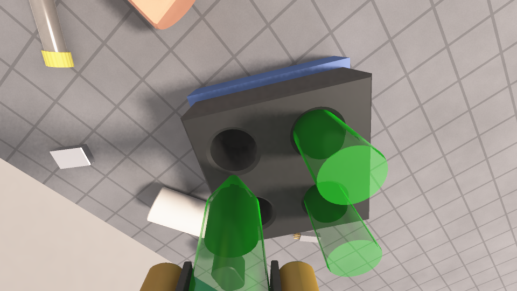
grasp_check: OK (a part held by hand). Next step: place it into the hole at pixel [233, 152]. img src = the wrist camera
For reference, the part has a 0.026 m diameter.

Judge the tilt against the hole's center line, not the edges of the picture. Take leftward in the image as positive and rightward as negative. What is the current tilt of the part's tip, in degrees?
2.7°
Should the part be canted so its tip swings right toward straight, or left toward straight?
Right
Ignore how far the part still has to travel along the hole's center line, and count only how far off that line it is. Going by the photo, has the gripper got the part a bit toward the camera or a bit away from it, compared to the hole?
A bit away from the camera, 17.0 mm.
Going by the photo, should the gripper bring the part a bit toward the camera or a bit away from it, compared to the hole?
A bit toward the camera, 17.0 mm.
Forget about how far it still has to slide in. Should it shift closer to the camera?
Yes
